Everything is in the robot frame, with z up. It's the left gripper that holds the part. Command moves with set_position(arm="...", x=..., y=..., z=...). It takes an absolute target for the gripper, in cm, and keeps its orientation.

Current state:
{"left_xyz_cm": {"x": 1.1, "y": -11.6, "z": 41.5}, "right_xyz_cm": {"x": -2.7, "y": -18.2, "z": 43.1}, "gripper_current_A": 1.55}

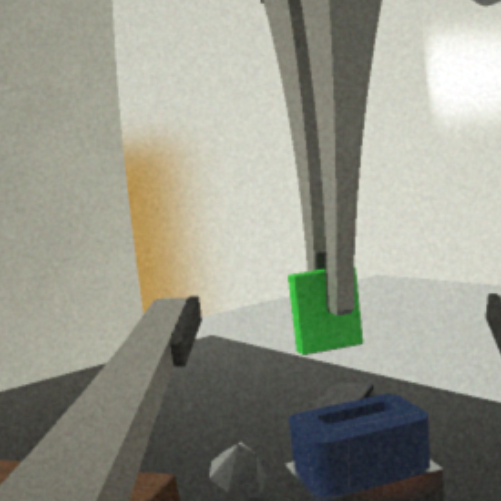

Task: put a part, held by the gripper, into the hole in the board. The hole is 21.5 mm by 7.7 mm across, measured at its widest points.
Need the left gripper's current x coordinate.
1.1
